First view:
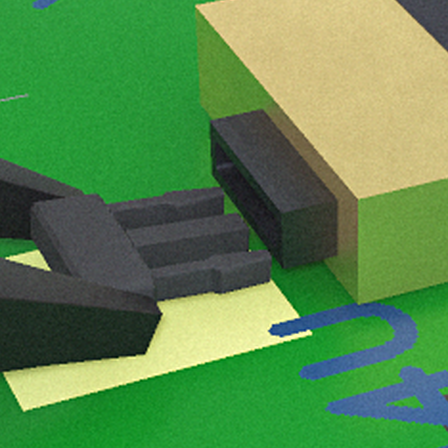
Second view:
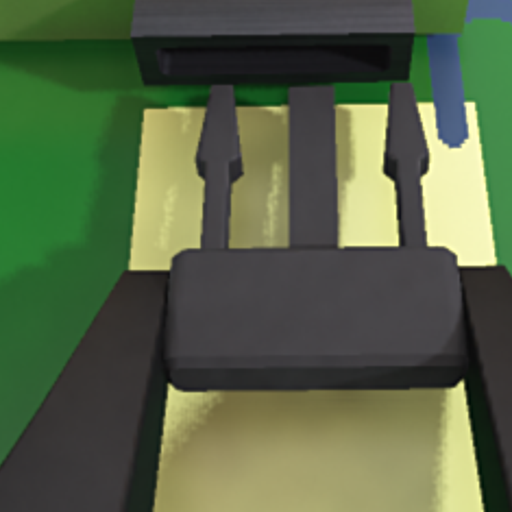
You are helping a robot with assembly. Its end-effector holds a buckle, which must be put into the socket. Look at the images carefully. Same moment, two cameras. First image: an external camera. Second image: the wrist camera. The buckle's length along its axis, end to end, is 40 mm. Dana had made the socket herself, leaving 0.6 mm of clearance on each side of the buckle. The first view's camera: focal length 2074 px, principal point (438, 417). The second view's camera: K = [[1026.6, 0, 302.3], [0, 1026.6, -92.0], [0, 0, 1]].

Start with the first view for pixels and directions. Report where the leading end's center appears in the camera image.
(244, 233)

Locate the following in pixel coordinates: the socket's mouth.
(245, 193)

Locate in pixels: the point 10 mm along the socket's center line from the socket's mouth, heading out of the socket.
(200, 203)

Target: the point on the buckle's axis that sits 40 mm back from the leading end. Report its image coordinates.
(56, 264)

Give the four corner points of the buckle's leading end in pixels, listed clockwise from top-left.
(219, 185), (272, 256), (270, 283), (217, 211)

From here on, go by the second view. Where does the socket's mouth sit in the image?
(274, 60)

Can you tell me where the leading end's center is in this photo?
(311, 96)

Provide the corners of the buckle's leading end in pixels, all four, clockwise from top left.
(210, 85), (412, 82), (410, 107), (214, 110)

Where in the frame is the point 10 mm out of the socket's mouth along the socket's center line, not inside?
(273, 122)

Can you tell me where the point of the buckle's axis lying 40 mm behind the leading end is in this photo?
(315, 377)

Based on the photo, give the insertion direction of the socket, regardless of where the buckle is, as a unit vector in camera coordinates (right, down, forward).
[-0.01, -0.77, 0.64]

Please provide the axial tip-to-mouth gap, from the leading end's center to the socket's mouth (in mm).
2.6 mm

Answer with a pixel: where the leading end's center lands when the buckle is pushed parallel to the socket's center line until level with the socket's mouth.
(311, 80)

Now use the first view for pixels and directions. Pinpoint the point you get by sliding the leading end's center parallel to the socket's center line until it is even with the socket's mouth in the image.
(255, 230)

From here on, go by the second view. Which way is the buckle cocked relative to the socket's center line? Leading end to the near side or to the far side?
Far side

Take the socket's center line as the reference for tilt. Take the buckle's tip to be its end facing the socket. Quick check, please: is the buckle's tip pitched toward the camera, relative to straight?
No

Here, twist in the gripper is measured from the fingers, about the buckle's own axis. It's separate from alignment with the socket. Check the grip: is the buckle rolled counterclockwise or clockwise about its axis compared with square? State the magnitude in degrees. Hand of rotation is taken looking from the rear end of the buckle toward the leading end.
0 deg

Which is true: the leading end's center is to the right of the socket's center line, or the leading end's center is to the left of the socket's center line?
Right

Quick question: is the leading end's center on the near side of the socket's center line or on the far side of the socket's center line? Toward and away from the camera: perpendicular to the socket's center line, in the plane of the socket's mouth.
Far side
